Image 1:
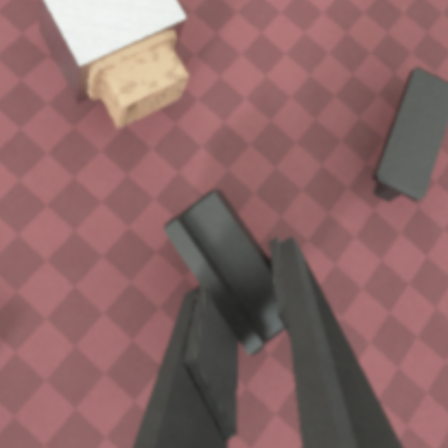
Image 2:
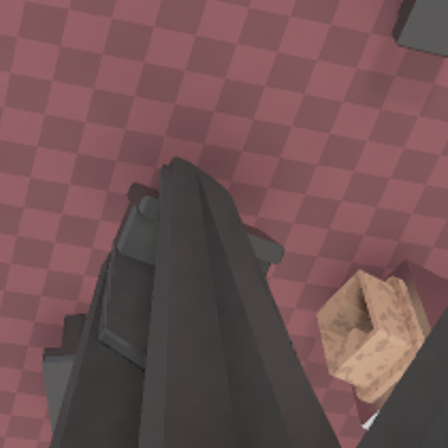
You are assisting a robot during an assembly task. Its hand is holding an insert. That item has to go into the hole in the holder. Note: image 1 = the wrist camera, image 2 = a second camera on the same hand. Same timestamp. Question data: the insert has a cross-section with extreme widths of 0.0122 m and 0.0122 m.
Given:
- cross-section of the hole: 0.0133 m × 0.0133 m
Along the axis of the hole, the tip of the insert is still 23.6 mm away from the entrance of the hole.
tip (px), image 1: (192, 204)
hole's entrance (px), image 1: (152, 102)
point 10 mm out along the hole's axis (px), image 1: (174, 142)
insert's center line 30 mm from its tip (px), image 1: (277, 326)
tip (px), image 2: (265, 269)
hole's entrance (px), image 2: (346, 321)
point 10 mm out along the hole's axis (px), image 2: (308, 303)
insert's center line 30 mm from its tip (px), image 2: (131, 219)
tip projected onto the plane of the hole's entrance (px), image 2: (355, 312)
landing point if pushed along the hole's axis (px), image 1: (139, 108)

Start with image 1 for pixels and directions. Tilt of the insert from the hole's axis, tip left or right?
left

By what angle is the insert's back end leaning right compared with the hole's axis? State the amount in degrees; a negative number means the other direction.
+6

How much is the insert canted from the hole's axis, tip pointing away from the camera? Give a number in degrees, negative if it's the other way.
-1

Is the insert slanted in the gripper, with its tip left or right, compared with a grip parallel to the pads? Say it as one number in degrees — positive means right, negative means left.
-9

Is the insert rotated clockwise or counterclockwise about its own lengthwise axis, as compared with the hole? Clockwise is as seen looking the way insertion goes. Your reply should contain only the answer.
counterclockwise

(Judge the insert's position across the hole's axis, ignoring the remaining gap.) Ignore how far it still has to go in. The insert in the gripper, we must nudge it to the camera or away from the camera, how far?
Away from the camera, 1.0 mm.
